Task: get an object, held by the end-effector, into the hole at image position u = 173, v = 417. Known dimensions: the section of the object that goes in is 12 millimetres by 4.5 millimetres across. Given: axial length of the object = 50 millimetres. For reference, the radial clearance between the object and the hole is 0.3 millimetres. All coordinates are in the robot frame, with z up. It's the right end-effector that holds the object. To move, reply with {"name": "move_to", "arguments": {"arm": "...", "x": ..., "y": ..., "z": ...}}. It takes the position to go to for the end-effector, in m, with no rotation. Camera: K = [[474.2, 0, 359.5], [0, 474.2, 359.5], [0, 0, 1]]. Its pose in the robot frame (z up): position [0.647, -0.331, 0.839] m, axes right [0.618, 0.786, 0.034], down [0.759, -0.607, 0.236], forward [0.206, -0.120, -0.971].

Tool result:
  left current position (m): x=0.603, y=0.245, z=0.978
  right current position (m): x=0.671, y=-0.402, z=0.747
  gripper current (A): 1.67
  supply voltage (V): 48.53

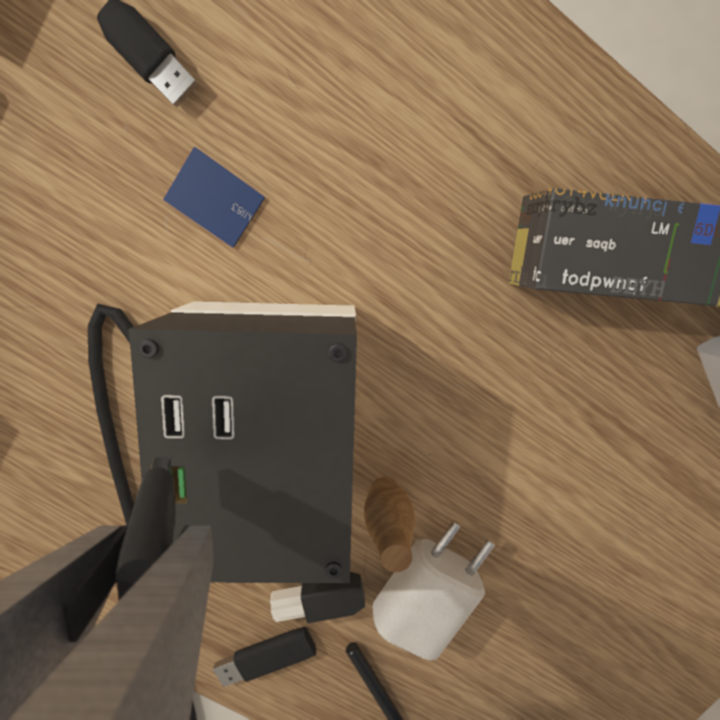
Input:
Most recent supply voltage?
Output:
48.53 V

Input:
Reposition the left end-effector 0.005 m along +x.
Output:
{"name": "move_to", "arguments": {"arm": "left", "x": 0.608, "y": 0.245, "z": 0.978}}
